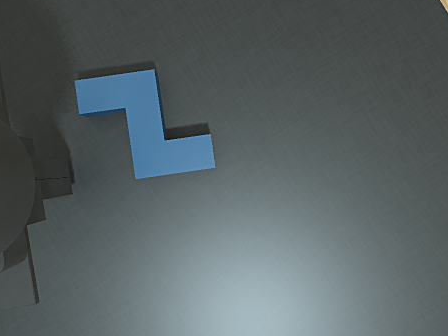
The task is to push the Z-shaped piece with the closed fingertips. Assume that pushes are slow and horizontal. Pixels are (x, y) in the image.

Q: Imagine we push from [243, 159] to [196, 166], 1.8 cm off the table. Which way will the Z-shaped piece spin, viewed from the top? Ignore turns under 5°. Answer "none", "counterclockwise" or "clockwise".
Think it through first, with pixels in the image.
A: In the image, it goes mostly left.
The center of mass is at [147, 125].
The push's line passes below the center of mass.
Pushing left, below the center of mass, turns it clockwise.
Answer: clockwise
